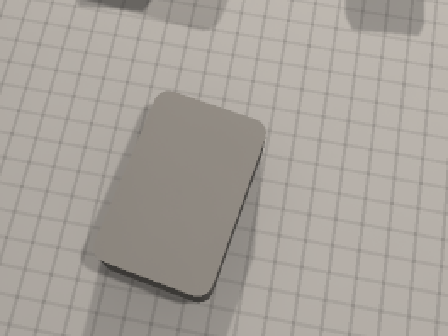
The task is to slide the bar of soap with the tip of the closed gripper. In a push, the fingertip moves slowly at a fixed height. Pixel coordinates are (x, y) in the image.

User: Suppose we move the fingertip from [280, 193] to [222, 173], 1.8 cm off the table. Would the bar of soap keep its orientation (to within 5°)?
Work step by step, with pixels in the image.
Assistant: In the image, it goes mostly left.
The center of mass is at [183, 194].
The push's line passes above the center of mass.
Pushing left, above the center of mass, turns it counterclockwise.
Answer: No.
